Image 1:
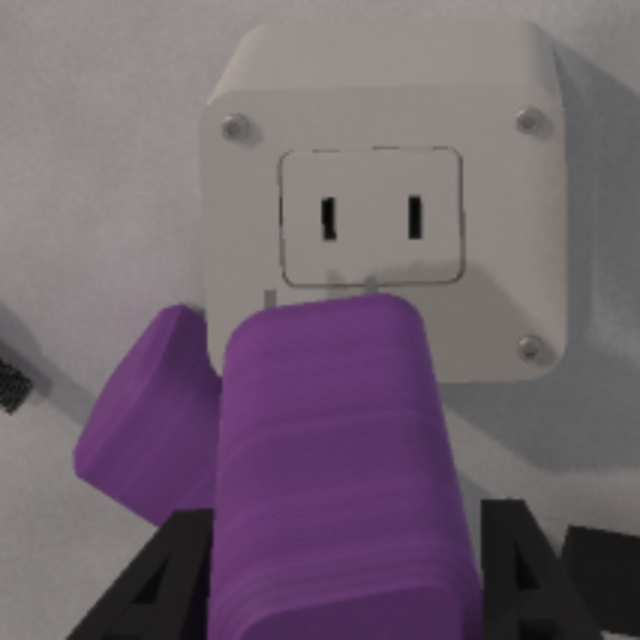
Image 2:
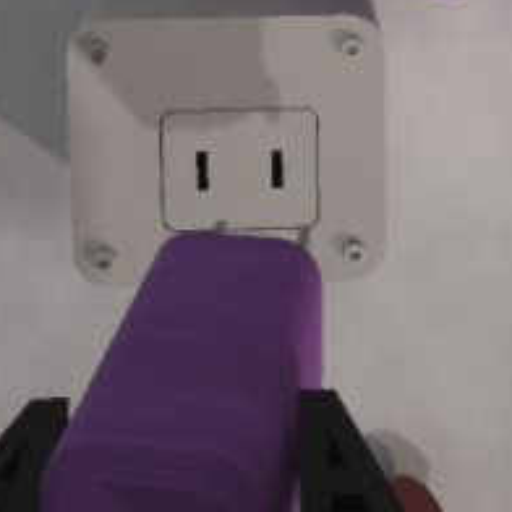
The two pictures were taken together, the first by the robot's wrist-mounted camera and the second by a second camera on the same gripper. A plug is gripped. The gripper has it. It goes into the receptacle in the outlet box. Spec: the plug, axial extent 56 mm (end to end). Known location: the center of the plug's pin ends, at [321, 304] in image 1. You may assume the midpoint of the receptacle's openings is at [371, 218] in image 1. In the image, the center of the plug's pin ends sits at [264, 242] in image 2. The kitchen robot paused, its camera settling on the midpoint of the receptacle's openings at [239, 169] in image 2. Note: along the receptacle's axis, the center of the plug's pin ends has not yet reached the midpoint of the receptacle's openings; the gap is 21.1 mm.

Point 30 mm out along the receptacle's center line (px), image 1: [350, 349]
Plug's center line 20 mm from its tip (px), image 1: [329, 409]
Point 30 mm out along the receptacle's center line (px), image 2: [228, 279]
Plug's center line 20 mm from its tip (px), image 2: [233, 332]
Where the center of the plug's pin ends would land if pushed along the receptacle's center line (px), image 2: [267, 170]
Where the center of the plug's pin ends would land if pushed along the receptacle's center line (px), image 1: [339, 217]

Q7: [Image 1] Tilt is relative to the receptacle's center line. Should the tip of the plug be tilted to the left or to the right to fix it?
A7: The tip should be tilted to the right.

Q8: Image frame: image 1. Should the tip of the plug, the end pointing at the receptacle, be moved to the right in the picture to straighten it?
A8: Yes

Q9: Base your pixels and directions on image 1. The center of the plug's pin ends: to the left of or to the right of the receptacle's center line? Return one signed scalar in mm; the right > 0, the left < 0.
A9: -4.7
